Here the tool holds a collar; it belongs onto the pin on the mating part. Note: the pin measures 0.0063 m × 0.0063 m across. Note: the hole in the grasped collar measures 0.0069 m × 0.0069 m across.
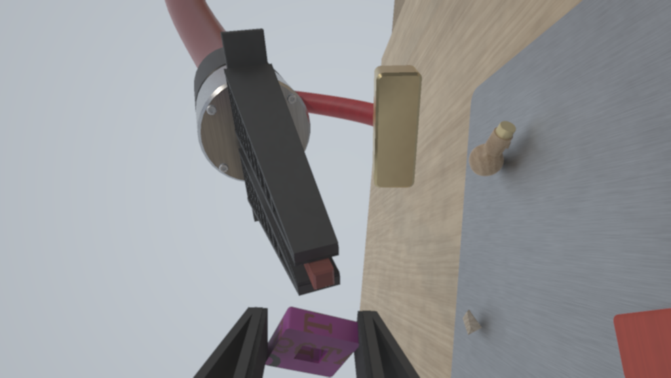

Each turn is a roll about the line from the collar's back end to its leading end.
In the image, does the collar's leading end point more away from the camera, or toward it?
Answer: away
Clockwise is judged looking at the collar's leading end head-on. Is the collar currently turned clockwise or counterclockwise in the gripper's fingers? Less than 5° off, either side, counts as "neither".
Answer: counterclockwise
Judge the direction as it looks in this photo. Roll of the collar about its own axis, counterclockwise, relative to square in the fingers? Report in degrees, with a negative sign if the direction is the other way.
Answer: -19
